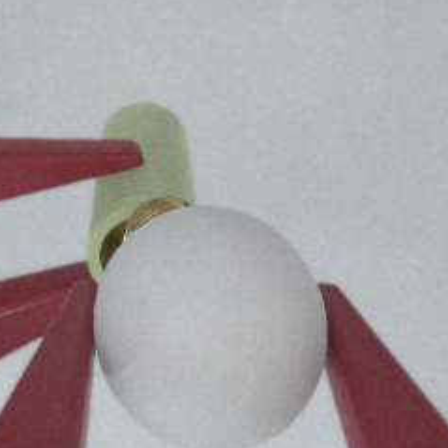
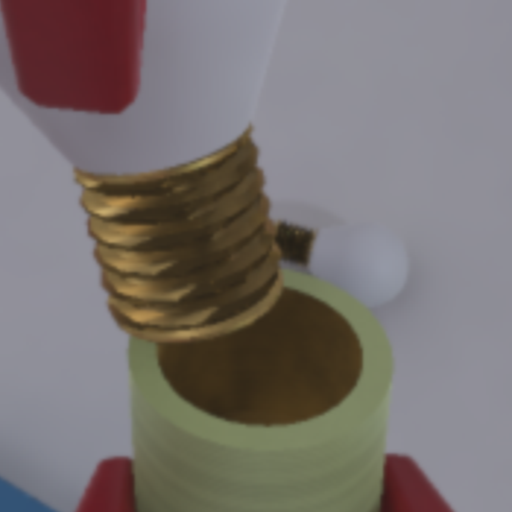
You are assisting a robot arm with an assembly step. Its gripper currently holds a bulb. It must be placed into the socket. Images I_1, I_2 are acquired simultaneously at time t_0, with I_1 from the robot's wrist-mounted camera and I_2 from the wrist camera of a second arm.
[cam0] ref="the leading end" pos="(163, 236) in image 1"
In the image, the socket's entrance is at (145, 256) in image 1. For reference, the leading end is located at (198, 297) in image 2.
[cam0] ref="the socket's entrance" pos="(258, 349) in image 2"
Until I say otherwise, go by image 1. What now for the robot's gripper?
Tilt the bulb's tail end 9° left and 13° farther from the camera, pivoting on its leading end. Move the bulb 3 mm left and 5 mm farther from the camera. Then guide it straight in.
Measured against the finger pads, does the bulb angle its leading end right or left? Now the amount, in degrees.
left, 9°
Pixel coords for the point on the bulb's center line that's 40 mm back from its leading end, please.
(227, 362)
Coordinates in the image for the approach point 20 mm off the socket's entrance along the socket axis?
(145, 338)
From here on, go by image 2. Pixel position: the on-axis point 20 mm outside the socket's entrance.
(263, 120)
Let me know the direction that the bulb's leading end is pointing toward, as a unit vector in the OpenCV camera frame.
[0.23, 0.92, 0.30]
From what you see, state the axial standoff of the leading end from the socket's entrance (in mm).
2 mm
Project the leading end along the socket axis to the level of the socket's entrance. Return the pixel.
(198, 315)
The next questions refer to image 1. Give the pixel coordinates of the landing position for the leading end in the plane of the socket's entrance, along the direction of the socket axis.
(163, 230)
